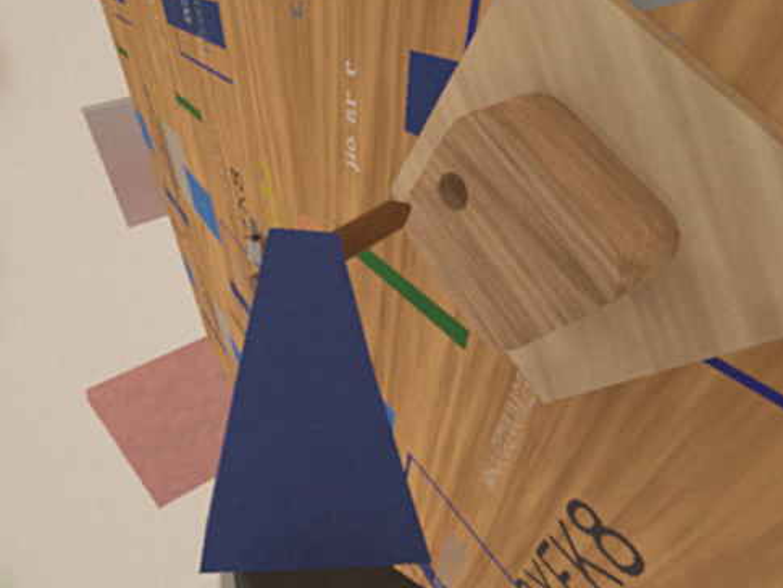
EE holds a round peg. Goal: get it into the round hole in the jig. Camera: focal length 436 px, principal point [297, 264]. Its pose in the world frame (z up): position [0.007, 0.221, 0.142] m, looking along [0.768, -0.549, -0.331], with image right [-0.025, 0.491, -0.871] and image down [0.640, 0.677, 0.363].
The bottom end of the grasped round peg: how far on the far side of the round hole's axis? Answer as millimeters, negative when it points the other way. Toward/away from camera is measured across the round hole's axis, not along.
2.4

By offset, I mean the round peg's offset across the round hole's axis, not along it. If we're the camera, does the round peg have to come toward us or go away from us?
toward us

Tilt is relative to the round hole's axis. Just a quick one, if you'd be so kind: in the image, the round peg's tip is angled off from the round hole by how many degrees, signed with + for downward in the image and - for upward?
-6.4°

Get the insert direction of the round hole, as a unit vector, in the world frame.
[0.00, 0.00, -1.00]

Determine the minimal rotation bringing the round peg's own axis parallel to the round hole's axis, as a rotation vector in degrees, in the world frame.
[6, -2, 0]

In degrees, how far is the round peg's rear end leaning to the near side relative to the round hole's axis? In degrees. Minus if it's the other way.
2.2

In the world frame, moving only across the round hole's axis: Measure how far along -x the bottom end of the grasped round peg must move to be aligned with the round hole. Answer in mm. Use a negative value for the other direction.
1.4
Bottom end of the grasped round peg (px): [408, 206]
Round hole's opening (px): [451, 192]
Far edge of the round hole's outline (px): [439, 197]
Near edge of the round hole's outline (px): [464, 187]
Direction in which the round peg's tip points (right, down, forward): [0.81, -0.46, 0.36]
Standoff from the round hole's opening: 12.0 mm
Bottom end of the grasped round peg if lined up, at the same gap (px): [414, 207]
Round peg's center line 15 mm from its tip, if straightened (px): [359, 226]
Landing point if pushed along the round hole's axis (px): [444, 192]
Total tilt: 6.8 degrees
